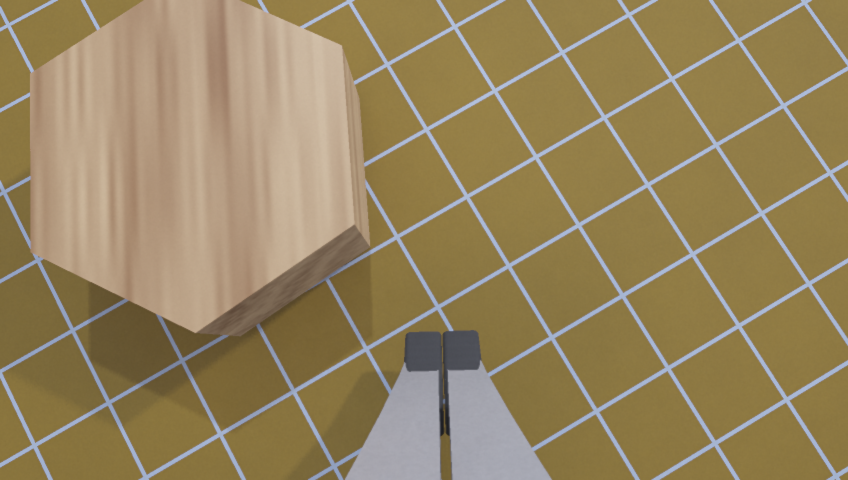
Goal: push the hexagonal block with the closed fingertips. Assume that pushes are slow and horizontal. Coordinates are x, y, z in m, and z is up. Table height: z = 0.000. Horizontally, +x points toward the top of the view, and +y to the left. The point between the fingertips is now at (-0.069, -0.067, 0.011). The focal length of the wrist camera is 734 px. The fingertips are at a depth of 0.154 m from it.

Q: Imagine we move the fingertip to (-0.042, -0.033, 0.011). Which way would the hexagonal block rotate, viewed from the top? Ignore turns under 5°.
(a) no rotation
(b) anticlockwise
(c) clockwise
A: a

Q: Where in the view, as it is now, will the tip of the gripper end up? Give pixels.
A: (283, 218)

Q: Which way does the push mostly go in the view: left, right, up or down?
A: left

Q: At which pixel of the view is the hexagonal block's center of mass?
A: (213, 166)
